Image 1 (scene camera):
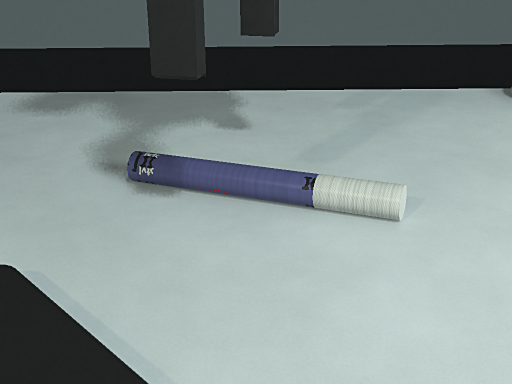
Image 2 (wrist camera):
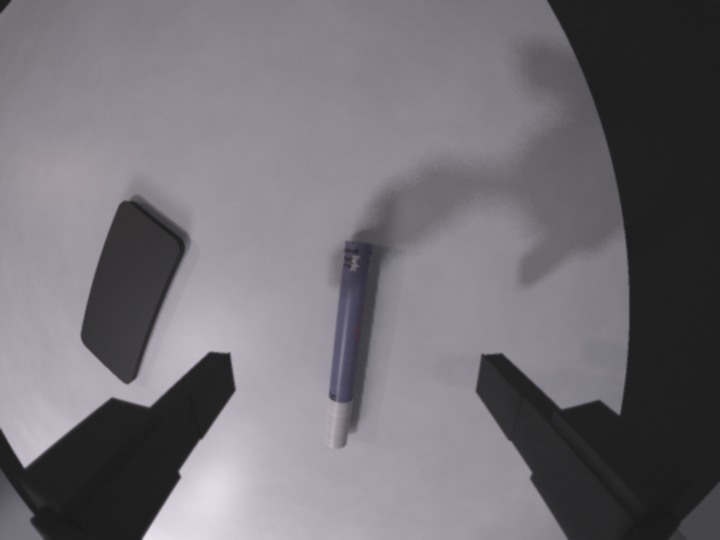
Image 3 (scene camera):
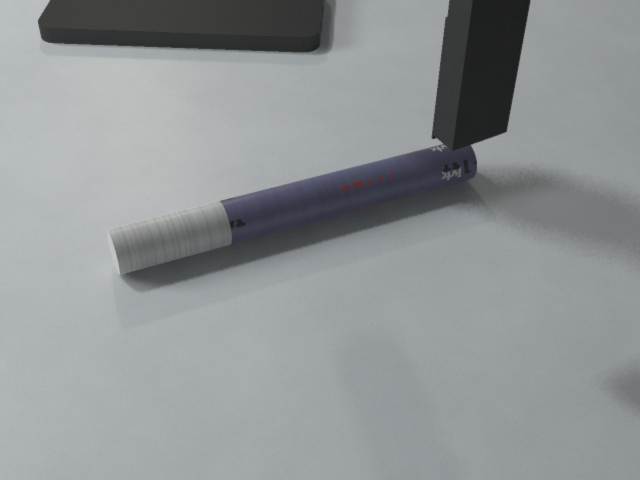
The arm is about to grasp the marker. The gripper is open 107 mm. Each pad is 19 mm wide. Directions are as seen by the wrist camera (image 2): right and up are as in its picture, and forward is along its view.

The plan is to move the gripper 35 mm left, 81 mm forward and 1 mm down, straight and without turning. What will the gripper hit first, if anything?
The table
